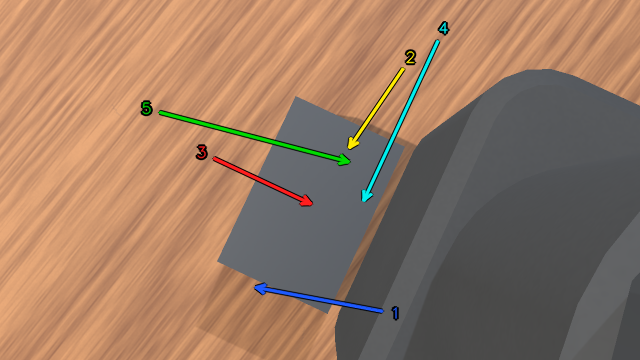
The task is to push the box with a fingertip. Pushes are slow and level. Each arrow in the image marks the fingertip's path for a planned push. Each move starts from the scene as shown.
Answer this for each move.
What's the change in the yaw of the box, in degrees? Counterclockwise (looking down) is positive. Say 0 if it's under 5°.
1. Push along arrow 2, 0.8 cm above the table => 0
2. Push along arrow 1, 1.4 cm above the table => -43
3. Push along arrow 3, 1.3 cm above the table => 0
